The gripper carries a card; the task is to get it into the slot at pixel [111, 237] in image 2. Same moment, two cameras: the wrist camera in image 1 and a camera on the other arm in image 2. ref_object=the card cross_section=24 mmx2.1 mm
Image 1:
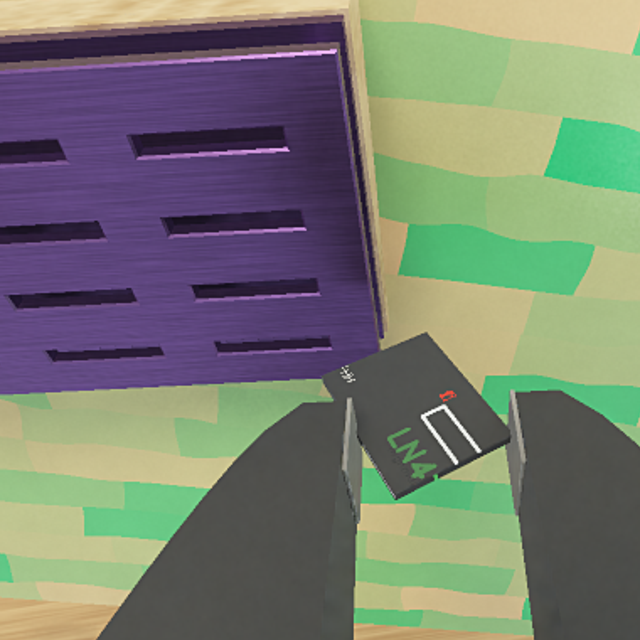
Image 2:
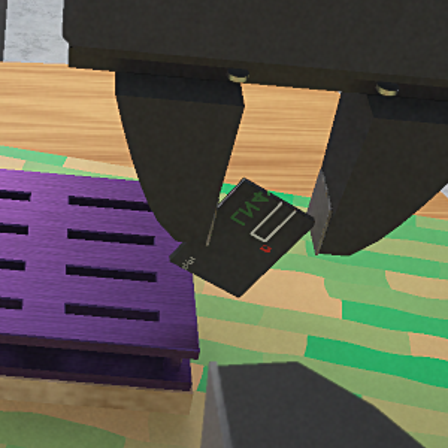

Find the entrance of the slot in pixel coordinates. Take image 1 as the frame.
x=234, y=223

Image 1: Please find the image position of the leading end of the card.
x=375, y=356

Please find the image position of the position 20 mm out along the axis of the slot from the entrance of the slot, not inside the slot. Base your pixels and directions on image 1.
x=211, y=293

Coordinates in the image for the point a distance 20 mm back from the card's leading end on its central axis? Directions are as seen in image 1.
x=422, y=420

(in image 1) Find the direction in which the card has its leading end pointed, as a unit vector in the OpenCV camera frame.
[-0.48, -0.60, 0.64]

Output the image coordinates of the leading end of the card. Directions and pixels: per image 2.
x=203, y=278

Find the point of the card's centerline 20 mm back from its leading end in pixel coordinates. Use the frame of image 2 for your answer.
x=251, y=230

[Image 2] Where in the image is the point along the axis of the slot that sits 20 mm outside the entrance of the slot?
x=119, y=183

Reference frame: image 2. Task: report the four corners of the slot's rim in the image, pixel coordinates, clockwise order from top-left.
x=68, y=229, x=153, y=236, x=154, y=245, x=68, y=237

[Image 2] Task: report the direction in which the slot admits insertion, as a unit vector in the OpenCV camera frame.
[-0.07, 0.73, 0.68]

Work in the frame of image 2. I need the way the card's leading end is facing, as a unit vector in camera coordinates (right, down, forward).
[-0.53, 0.62, 0.58]

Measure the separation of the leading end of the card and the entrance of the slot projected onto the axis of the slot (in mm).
10.5 mm

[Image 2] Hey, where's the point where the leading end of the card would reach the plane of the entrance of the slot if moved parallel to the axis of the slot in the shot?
x=197, y=305

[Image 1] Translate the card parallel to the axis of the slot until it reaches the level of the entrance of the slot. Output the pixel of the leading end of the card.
x=376, y=321

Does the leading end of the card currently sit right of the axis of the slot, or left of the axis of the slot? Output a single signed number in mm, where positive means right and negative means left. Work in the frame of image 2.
+28.2

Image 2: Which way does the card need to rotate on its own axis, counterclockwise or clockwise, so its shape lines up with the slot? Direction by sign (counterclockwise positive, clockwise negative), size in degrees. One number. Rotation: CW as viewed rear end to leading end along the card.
0

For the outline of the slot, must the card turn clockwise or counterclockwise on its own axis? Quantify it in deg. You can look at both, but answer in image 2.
0°

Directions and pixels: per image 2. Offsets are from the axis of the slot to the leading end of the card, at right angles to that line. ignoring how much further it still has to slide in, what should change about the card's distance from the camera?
make it farther

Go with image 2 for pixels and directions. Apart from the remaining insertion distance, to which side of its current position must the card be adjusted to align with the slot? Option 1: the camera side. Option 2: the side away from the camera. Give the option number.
2

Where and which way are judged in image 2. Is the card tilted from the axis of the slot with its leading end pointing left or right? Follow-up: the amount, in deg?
left, 27°

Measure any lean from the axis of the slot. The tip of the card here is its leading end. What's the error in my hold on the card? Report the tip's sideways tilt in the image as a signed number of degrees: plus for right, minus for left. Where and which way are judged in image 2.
-27°

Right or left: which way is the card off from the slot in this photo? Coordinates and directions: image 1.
It's off to the right.

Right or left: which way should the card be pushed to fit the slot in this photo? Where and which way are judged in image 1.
It should be pushed to the left.

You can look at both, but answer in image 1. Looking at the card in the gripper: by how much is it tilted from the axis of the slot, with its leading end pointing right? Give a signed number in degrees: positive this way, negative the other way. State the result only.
-26

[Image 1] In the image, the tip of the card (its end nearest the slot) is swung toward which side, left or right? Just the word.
left
